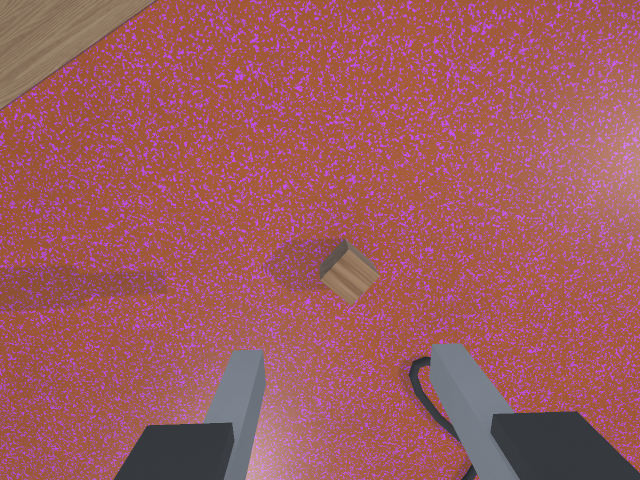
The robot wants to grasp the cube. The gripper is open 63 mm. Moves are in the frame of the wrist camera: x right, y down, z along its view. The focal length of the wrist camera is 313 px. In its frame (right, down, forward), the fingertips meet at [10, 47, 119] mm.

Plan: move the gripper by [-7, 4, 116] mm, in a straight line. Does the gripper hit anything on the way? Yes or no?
Yes
